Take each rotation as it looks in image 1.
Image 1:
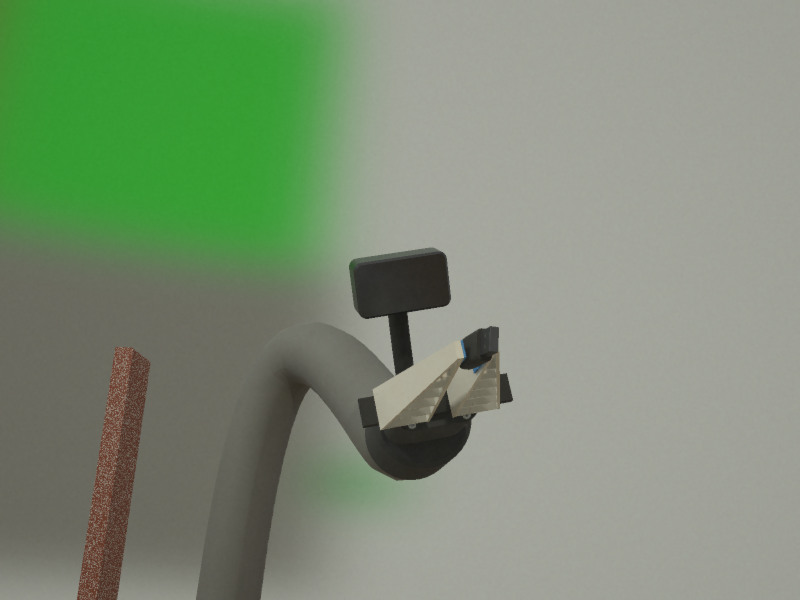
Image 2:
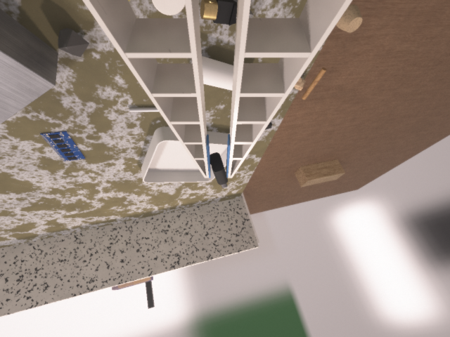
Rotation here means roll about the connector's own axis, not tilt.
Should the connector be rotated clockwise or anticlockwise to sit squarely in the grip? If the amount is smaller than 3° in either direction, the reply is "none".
Anticlockwise

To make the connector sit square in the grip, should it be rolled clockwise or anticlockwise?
Anticlockwise
